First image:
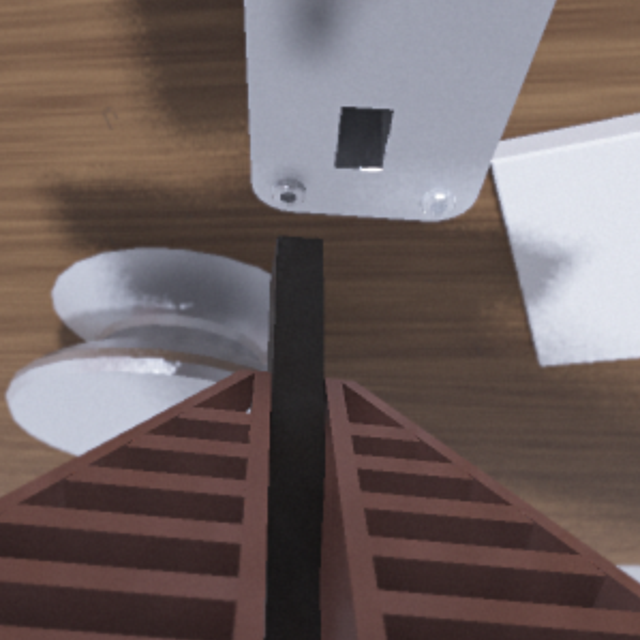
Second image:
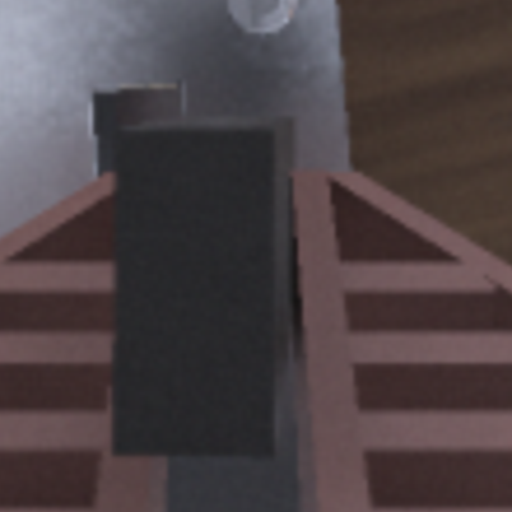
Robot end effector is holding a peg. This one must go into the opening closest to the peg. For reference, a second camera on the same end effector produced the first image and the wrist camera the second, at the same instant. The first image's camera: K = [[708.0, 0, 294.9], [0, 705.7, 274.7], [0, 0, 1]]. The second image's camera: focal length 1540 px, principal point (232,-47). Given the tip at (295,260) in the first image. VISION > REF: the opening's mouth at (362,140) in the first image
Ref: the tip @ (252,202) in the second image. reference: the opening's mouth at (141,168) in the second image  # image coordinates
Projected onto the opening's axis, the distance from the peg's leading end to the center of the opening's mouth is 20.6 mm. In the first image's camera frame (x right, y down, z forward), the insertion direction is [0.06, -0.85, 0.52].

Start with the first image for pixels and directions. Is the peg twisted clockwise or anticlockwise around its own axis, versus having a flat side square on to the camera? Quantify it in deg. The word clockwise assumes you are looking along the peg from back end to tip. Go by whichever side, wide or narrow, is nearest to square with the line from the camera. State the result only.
5.7° clockwise

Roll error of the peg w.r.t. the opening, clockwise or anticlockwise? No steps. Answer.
Clockwise

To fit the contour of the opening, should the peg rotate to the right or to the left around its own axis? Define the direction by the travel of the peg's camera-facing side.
Left

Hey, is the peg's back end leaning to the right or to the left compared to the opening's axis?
Right

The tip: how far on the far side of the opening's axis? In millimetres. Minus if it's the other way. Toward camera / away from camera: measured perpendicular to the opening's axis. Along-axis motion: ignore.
-1

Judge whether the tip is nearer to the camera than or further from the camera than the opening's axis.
Nearer

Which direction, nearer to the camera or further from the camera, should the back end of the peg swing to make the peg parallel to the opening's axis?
Nearer

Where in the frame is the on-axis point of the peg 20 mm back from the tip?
(292,424)

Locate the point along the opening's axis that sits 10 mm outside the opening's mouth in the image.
(361,199)

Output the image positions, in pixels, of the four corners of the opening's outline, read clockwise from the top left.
(341,107), (393,110), (381,170), (335,167)

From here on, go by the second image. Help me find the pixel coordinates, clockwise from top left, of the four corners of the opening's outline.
(90,92), (180,84), (193,245), (103,253)

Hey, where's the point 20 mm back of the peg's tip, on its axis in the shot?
(234,230)

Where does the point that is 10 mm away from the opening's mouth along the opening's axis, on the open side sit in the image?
(133,180)

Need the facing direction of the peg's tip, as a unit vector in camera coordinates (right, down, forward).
[0.06, 0.10, 0.99]

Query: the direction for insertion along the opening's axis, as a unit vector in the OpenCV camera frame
[0.00, 0.06, 1.00]

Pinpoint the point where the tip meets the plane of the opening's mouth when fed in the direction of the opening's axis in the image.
(248,174)

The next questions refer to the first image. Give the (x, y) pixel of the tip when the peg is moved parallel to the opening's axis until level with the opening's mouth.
(305,130)
